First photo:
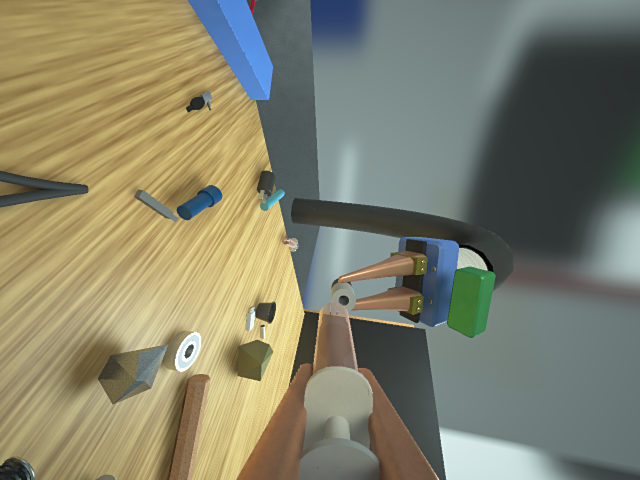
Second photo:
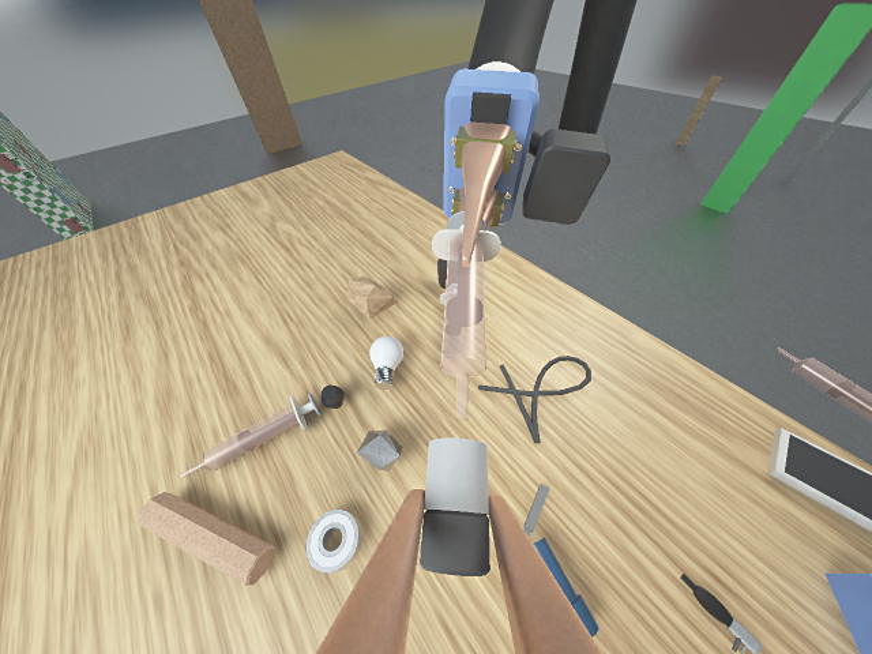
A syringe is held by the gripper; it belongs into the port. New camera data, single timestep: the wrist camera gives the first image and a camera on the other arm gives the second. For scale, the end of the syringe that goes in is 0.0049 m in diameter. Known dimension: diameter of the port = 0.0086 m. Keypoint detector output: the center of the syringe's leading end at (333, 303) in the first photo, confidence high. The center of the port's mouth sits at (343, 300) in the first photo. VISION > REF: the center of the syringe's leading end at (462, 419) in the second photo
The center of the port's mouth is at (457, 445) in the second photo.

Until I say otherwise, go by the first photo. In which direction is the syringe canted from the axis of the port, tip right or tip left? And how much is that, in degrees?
0 degrees

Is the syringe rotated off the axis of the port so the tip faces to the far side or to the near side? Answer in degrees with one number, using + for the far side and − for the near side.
0

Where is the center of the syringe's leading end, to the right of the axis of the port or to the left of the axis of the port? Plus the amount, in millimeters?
Left, 8 mm

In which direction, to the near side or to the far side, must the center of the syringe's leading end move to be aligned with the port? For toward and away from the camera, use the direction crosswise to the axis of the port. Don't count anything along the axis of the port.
Far side

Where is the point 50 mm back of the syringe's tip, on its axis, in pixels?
(334, 341)

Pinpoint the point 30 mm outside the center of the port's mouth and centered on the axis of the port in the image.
(346, 317)

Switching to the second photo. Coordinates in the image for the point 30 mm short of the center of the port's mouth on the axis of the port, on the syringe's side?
(460, 364)

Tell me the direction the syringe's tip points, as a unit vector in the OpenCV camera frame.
[-0.07, 0.83, -0.55]

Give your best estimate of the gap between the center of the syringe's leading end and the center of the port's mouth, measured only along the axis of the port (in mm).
11 mm

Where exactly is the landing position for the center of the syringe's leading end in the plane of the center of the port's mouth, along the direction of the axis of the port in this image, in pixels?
(461, 450)

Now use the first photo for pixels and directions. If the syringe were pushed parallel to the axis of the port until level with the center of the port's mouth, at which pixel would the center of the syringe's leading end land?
(333, 297)

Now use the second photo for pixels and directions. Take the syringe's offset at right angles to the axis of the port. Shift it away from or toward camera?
Toward

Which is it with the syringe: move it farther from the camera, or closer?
Move it closer to the camera, 8 mm.
